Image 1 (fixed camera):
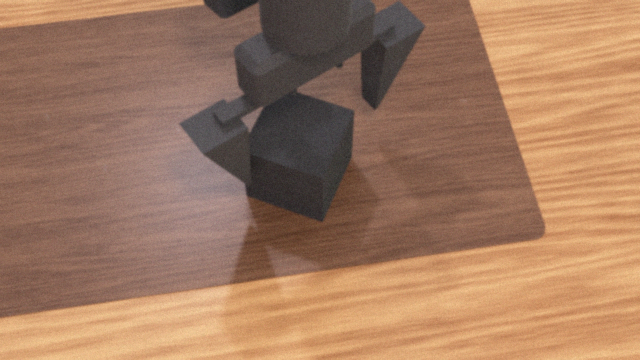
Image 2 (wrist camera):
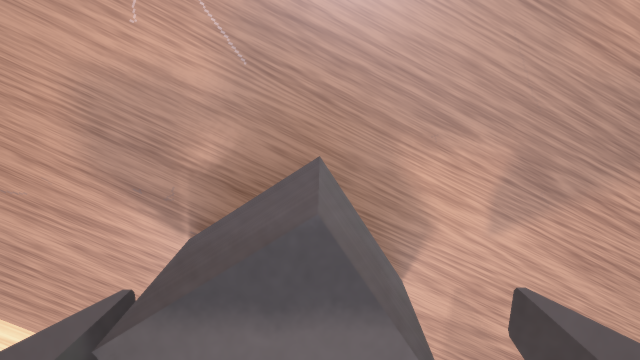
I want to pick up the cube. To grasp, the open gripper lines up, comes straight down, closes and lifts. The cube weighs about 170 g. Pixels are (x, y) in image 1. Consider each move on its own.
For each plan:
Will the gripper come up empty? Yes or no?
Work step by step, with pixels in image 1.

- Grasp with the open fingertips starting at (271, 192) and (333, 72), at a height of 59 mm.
Way in: clear.
Between the pads: nothing. They close 2 mm short of it.
Answer: Yes

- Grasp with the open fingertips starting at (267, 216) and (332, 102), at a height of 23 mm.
Way in: clear.
The fingers overlap it by 34 mm from their tips.
Width at the pads: 57 mm
Once gripped, the pads press on it head-on.
Weight: about 170 g
Center of mass: (299, 154), 1 mm horizontally from the middle of where it's gripped
The pads can hold that.
Answer: No

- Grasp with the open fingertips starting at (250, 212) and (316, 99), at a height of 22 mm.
Way in: clear.
The fingers overlap it by 35 mm from their tips.
Width at the pads: 57 mm
Once gripped, the pads press on it head-on.
Weight: about 170 g
Center of mass: (299, 154), 11 mm horizontally from the middle of where it's gripped
The pads can hold that.
Answer: No

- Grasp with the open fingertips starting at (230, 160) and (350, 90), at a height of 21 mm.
Way in: clear.
The fingers overlap it by 36 mm from their tips.
They meet a corner or a slope.
That's too steep for friction to hold.
Answer: Yes

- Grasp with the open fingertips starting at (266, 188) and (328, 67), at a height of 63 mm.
Way in: clear.
Between the pads: nothing. They close 6 mm short of it.
Answer: Yes

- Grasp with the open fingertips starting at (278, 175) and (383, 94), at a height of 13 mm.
Way in: a finger hits the cube at (281, 145).
Answer: Yes

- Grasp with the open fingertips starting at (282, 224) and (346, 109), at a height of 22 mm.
Way in: clear.
The fingers overlap it by 35 mm from their tips.
Width at the pads: 58 mm
Once gripped, the pads press on it head-on.
Weight: about 170 g
Center of mass: (299, 154), 13 mm horizontally from the middle of where it's gripped
The pads can hold that.
Answer: No

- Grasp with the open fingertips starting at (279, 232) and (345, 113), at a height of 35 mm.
Way in: clear.
The fingers overlap it by 22 mm from their tips.
Width at the pads: 57 mm
Once gripped, the pads press on it head-on.
Weight: about 170 g
Center of mass: (299, 154), 16 mm horizontally from the middle of where it's gripped
The pads can hold that.
Answer: No
